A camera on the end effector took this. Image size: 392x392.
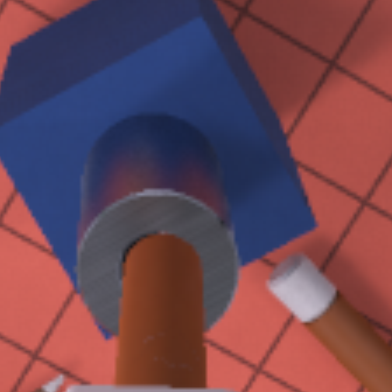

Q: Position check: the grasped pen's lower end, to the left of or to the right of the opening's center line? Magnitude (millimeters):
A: 1.1 mm right

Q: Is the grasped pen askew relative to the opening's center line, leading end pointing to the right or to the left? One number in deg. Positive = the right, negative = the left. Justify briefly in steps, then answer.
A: Leading end at (163, 233)
50 mm back along its center line: (161, 354)
If it were straight, that would be at (173, 354)
The difference has a component of 11.7 px to the left
At about 9.46 px/mm, that's 11.7 / 9.46 = 1.2 mm
Its tail end leans asin(1.2 / 50) = 1° that way, so its leading end points to the right
Final answer: 1

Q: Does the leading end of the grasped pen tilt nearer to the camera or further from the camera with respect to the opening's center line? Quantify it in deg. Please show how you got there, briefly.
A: Leading end at (163, 233)
50 mm back along its center line: (161, 354)
If it were straight, that would be at (173, 354)
The difference has a component of 1.3 px nearer to the camera
At about 8.99 px/mm, that's 1.3 / 8.99 = 0.1 mm
Its tail end leans asin(0.1 / 50) = 0° that way
Final answer: 0°

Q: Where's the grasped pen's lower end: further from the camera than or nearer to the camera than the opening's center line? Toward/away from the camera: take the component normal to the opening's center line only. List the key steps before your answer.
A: Leading end at (163, 233), opening at (157, 270)
Gap along the axis ≈ 3.0 mm
Pushed straight in, it lands at (163, 227)
Its miss has a component of 42.5 px nearer to the camera
Scale that way ≈ 7.4 px/mm
Offset = 42.5 / 7.4 = 5.7 mm
Final answer: Nearer

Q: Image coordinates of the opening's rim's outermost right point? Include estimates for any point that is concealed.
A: (195, 268)

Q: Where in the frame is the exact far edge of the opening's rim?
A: (160, 307)

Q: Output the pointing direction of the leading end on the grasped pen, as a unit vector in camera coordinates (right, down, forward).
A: [0.00, -0.27, 0.96]

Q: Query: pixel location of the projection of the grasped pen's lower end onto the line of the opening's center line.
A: (158, 277)
